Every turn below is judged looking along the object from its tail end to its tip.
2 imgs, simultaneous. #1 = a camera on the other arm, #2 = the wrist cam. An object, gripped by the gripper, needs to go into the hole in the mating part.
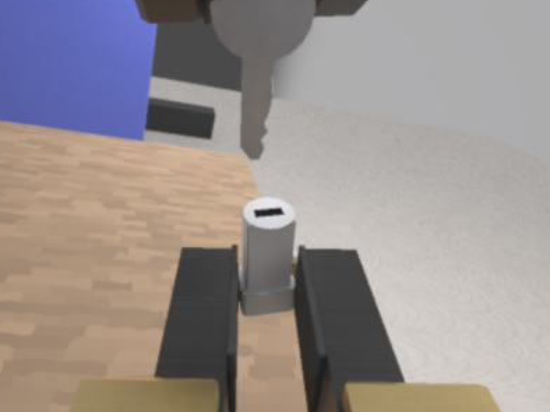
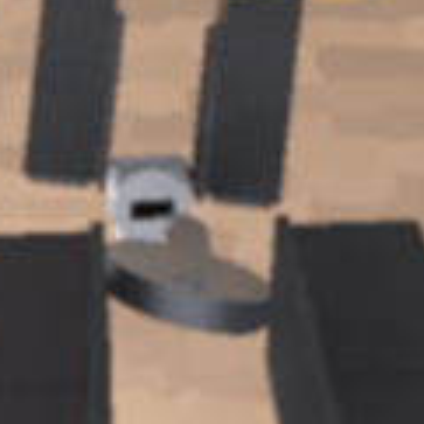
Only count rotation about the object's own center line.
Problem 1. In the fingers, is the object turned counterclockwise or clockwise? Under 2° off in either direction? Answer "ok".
Clockwise
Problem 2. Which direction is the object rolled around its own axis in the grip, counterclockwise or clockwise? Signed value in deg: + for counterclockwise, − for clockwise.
-15
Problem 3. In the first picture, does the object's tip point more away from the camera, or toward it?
Away
